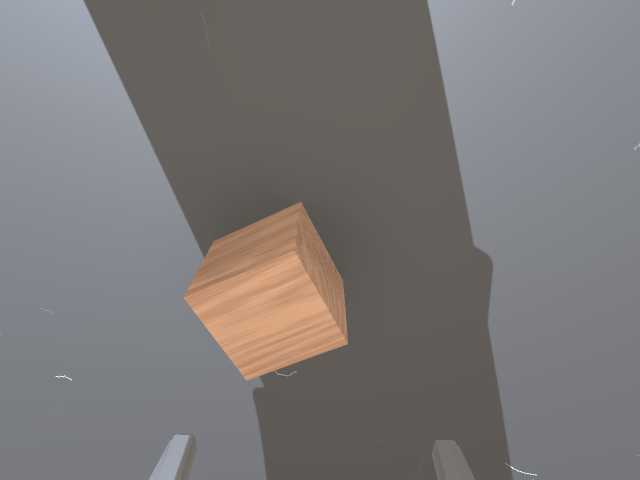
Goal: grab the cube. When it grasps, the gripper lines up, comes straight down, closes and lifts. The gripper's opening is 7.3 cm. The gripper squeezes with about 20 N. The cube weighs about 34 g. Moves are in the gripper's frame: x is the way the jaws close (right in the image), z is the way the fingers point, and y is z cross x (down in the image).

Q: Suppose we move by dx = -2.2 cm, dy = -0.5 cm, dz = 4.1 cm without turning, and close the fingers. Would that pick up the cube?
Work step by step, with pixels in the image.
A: Open fingertips: [167, 340] and [353, 344]
Their height above the table: 1.8 cm
Way in: clear.
The fingers overlap it by 2.1 cm from their tips.
They meet a corner or a slope.
That's too steep for friction to hold.
Answer: No.

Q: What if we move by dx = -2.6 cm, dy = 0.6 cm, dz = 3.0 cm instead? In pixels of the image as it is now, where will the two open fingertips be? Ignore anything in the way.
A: [152, 380] and [343, 384]
